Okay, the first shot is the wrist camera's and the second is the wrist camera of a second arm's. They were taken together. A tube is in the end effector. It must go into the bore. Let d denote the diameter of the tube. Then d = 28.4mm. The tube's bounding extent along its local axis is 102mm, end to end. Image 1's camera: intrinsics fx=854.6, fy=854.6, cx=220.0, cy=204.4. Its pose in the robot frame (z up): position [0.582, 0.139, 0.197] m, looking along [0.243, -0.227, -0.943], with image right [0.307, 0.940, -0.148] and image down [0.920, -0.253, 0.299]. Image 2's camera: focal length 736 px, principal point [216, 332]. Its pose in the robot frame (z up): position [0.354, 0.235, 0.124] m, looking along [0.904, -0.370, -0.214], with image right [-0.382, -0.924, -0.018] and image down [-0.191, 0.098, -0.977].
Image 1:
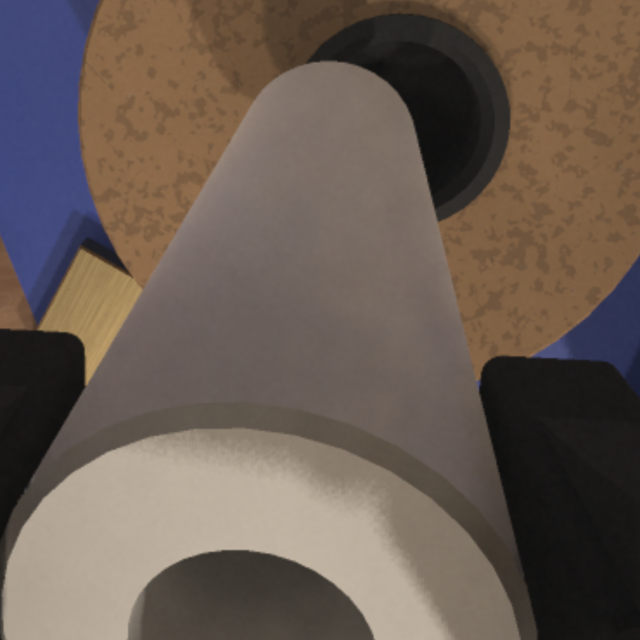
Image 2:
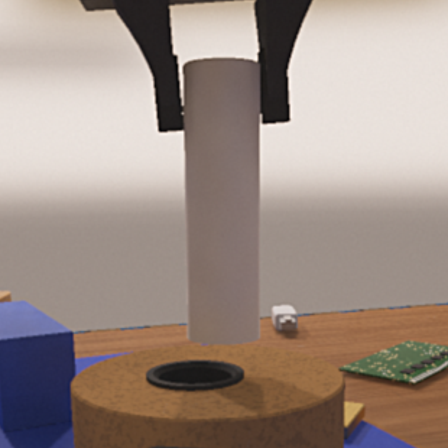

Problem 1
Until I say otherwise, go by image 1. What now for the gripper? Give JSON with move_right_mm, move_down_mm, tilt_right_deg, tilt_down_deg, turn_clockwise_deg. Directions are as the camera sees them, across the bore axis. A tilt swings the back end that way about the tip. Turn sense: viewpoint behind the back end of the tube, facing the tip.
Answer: {"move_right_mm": 11.5, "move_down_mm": -1.1, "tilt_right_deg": 0, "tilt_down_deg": -1, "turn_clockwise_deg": 0}
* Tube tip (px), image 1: [327, 148]
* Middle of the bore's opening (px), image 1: [396, 126]
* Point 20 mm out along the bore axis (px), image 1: [402, 154]
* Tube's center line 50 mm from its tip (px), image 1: [309, 266]
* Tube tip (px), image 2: [223, 337]
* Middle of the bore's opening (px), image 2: [195, 372]
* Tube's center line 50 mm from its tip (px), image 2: [222, 207]
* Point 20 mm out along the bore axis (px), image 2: [193, 322]
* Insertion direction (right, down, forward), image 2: [0.02, 0.98, 0.21]
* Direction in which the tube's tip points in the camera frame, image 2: [0.01, 0.98, 0.20]
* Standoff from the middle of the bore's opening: 13.4 mm
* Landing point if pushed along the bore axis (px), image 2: [224, 370]
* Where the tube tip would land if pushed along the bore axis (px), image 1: [329, 130]
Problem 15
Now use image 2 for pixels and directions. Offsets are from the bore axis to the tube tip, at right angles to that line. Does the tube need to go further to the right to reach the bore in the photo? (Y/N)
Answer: N
